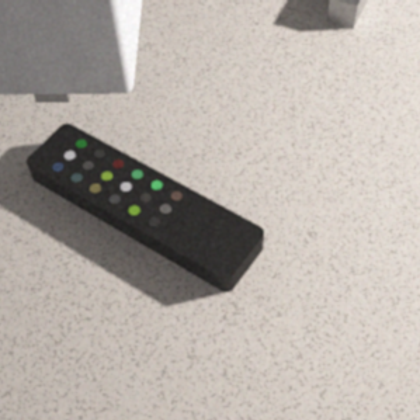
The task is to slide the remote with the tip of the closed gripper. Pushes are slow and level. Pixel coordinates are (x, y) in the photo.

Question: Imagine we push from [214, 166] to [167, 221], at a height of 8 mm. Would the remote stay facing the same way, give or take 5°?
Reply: No.
